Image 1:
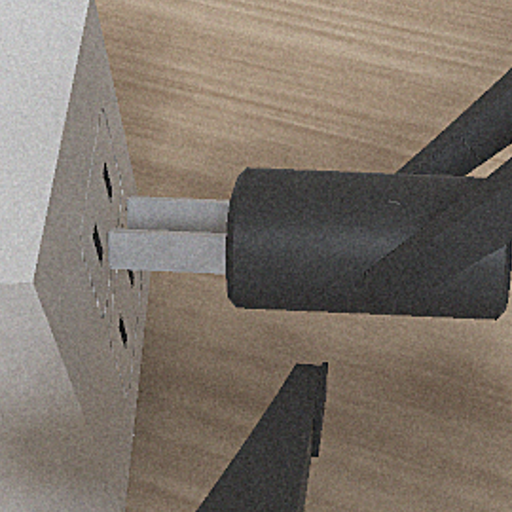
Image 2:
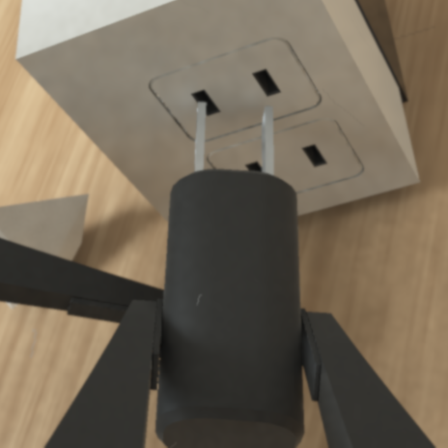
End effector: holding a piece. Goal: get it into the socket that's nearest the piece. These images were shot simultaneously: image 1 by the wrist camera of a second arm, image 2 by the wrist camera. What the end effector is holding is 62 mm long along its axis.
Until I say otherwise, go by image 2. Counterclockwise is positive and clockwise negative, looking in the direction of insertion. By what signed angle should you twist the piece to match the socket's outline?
+28°
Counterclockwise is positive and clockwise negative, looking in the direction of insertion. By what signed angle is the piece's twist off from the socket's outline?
-28°
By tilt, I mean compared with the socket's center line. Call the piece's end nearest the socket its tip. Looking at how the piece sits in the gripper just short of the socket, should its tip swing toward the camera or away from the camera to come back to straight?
Its tip should swing 2° away from the camera.
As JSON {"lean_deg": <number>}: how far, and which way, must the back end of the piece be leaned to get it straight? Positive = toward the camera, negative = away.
{"lean_deg": 2}
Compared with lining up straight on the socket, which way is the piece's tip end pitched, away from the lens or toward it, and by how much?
Toward the lens, 2°
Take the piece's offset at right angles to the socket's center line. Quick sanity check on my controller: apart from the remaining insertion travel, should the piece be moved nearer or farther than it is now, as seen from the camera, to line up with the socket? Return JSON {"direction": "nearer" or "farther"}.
{"direction": "nearer"}
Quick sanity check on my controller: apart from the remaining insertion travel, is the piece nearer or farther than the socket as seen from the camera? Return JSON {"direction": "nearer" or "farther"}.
{"direction": "farther"}
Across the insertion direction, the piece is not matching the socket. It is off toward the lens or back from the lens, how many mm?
Back from the lens, 3.2 mm.
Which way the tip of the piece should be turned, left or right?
It should be turned to the left.
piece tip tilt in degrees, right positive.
4
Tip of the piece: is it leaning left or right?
Right.
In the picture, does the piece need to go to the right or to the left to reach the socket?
It needs to go to the right.
